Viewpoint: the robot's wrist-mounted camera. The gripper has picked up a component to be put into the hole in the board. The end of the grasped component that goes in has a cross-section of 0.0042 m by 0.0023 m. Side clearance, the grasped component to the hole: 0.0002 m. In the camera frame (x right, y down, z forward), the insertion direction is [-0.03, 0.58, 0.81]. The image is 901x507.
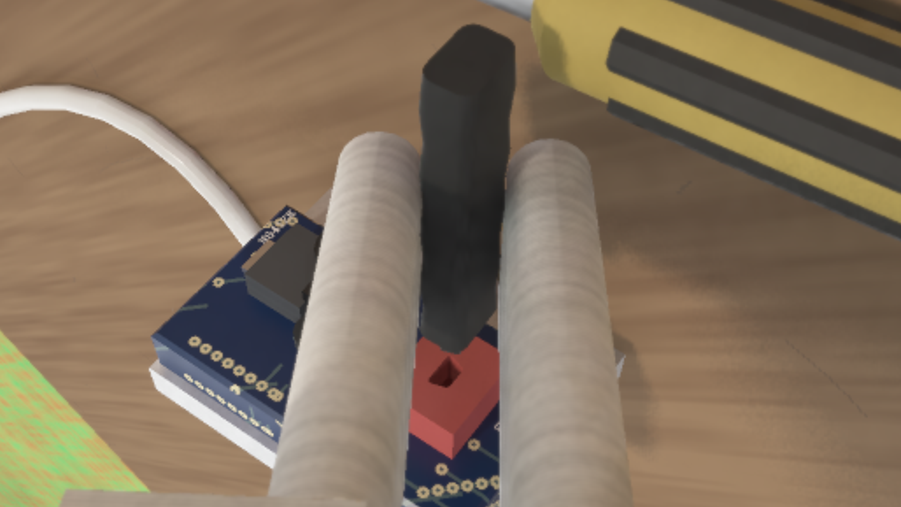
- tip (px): (457, 342)
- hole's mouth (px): (447, 373)
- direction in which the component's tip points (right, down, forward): [-0.03, 0.58, 0.81]
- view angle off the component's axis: 33°
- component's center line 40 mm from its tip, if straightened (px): (467, 94)
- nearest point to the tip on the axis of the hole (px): (448, 335)
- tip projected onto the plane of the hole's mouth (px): (456, 379)

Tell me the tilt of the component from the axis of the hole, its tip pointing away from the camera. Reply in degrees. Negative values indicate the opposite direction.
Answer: 0

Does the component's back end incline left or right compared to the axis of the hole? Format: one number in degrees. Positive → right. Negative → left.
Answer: 0

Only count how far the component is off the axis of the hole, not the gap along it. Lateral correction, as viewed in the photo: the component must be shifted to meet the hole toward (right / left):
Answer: Left
